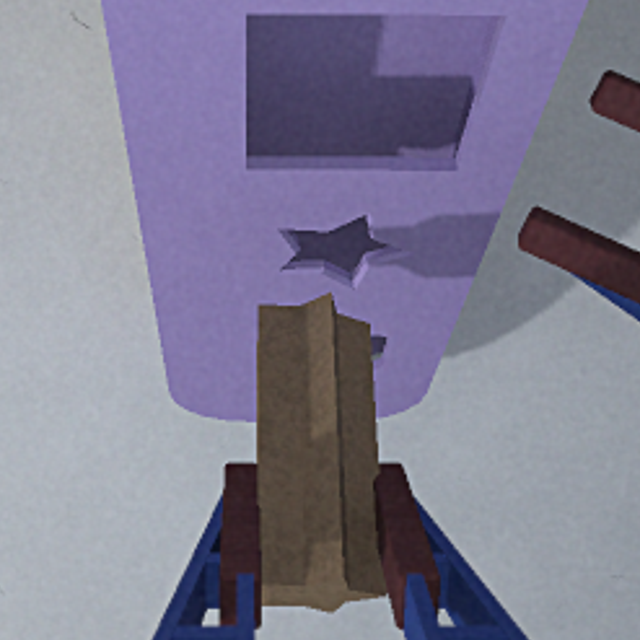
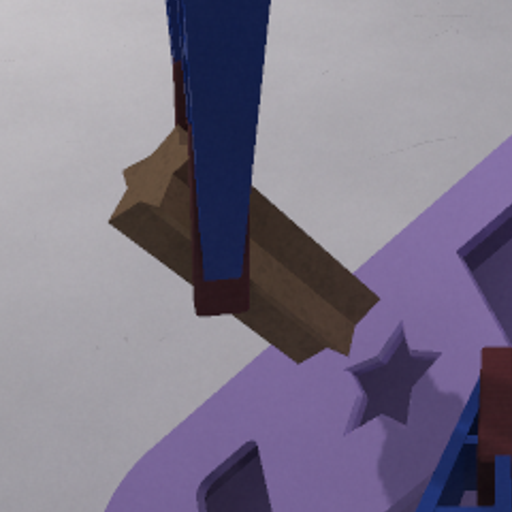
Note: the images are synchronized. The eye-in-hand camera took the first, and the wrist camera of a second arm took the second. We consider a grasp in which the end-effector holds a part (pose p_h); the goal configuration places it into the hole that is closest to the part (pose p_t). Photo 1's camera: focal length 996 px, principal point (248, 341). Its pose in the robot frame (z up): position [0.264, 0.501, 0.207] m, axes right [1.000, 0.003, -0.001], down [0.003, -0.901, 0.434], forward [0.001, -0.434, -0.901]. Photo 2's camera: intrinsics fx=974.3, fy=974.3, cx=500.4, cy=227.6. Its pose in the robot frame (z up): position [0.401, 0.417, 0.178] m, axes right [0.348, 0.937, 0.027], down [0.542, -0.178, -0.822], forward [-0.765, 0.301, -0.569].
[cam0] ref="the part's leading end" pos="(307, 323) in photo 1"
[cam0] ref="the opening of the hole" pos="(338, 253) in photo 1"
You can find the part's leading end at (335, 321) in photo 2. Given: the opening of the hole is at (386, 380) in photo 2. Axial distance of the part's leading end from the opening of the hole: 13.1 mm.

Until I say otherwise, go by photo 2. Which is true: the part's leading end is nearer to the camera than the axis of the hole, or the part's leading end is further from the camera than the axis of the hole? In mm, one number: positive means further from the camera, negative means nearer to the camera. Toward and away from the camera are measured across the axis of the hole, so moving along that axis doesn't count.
4.4

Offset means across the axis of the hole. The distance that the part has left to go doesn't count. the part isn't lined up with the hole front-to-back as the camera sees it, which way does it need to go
forward, toward the camera
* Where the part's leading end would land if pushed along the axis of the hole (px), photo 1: (305, 249)

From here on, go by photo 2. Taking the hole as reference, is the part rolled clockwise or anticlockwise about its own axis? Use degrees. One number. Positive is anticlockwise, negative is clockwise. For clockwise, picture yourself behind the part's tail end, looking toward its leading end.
0
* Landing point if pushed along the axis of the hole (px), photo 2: (384, 356)
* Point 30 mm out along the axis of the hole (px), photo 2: (264, 295)

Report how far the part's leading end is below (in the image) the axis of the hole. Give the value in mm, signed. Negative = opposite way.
-3.2
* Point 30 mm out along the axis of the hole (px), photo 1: (346, 430)

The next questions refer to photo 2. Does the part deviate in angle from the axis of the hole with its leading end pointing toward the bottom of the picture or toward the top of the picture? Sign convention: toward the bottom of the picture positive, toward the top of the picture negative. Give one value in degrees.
3
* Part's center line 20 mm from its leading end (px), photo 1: (311, 445)

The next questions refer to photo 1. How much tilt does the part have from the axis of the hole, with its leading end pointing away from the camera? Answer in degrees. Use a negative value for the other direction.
3
